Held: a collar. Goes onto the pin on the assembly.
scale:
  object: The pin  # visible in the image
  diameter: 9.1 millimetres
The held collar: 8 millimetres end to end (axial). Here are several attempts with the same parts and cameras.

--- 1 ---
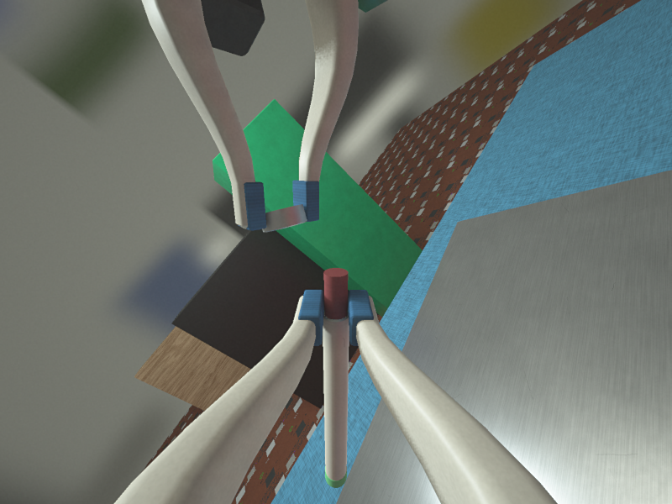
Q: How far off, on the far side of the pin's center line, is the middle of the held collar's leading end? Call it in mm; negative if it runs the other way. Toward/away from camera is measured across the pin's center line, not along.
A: 26.6

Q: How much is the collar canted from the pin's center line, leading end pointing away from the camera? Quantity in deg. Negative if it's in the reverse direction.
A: -7
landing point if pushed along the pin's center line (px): (287, 253)
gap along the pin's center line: 12.5 mm

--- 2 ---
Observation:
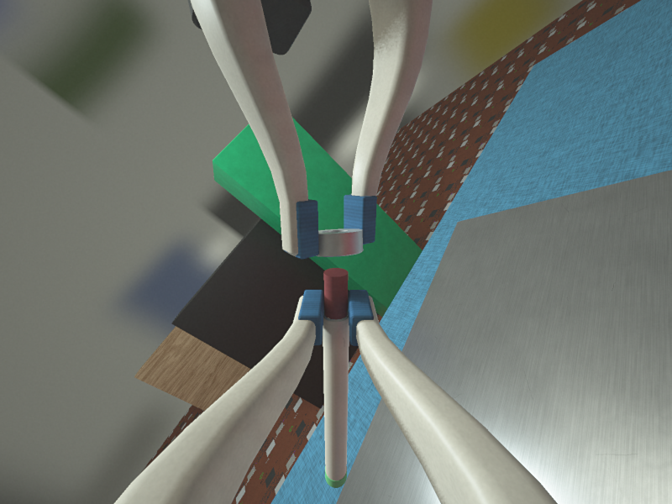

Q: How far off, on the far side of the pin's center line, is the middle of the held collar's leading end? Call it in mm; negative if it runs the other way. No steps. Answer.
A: 2.6

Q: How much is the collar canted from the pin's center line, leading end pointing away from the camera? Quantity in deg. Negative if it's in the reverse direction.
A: -8
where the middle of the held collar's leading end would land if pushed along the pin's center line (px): (336, 269)
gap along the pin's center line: 7.1 mm

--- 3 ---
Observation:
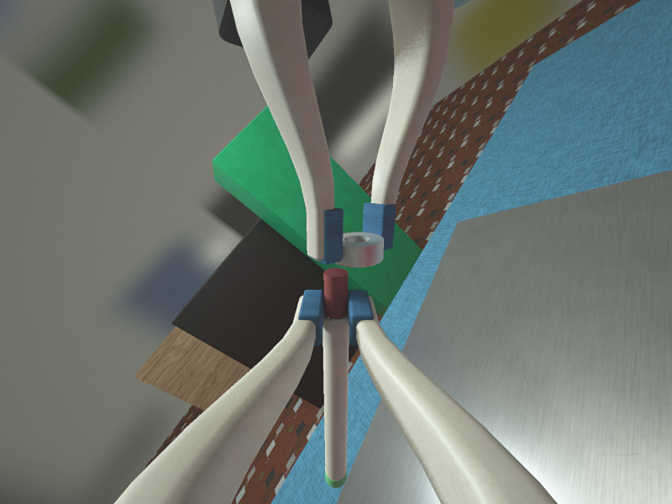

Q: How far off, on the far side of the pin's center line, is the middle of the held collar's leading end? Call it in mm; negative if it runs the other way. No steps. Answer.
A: 6.4

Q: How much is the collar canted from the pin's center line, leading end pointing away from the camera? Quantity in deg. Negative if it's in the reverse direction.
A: 2
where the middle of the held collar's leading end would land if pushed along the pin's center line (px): (357, 266)
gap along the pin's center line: 3.6 mm

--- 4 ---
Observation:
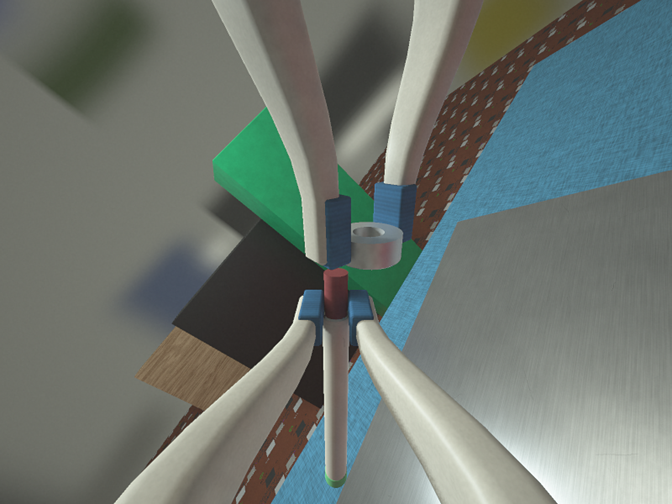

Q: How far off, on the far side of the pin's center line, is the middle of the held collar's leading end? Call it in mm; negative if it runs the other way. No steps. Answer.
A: -12.0

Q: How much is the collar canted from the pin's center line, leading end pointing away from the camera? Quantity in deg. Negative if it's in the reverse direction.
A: 6
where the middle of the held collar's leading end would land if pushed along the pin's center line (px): (366, 286)
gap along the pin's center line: 10.7 mm

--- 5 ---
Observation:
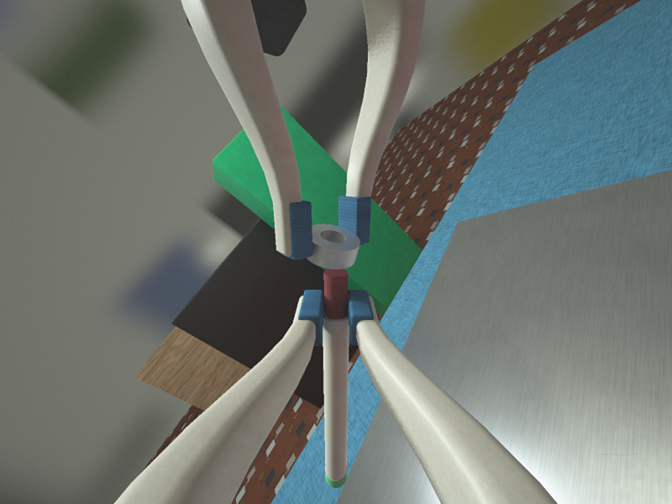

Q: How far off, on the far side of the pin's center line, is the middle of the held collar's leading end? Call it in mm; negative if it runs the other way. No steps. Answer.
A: 3.5

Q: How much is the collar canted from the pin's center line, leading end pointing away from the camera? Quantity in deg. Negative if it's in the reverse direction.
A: 13
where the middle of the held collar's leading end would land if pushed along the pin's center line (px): (329, 268)
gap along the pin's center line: 5.9 mm

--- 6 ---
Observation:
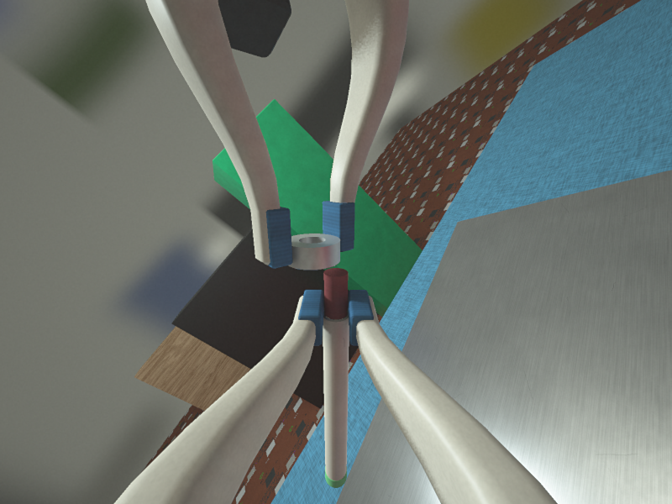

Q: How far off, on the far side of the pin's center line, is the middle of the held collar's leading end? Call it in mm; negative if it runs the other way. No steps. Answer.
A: 0.5

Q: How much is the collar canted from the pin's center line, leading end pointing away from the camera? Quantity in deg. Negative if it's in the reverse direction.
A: 0
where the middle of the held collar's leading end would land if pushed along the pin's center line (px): (313, 272)
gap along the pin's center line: 4.6 mm

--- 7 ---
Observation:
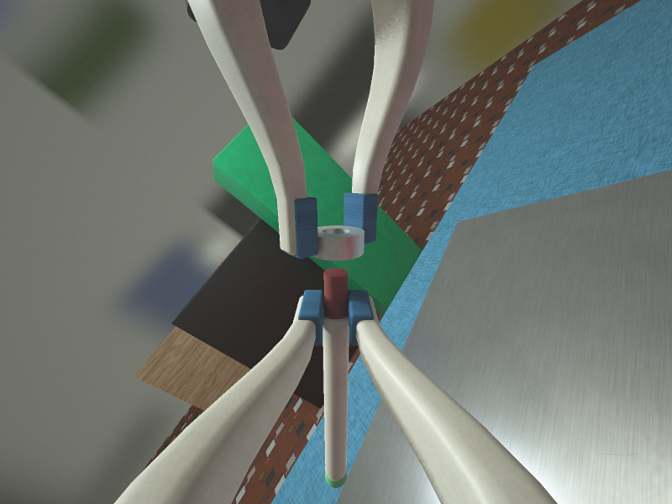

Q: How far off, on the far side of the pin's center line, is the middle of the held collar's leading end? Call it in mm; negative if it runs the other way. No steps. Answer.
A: 0.0

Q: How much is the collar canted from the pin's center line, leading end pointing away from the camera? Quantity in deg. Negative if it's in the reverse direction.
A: 0
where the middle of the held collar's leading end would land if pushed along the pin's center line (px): (336, 272)
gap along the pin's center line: 7.9 mm

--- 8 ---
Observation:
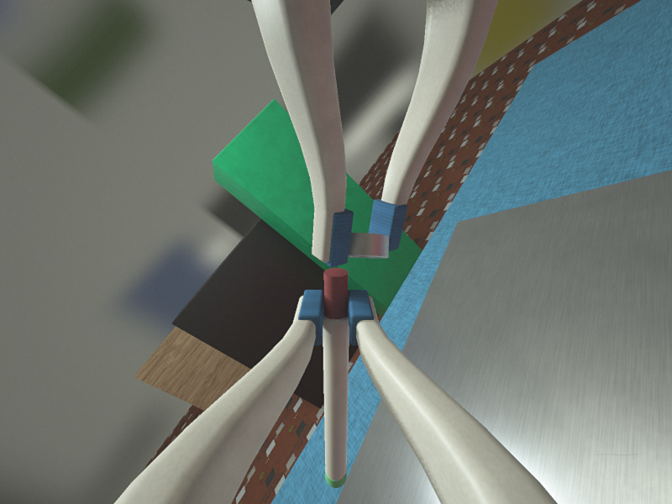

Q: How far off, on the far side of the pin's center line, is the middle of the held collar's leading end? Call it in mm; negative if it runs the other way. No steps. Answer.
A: 3.2

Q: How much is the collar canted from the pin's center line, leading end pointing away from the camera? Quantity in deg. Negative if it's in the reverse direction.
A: -20
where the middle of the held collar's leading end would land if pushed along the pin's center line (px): (360, 269)
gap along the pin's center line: 5.2 mm
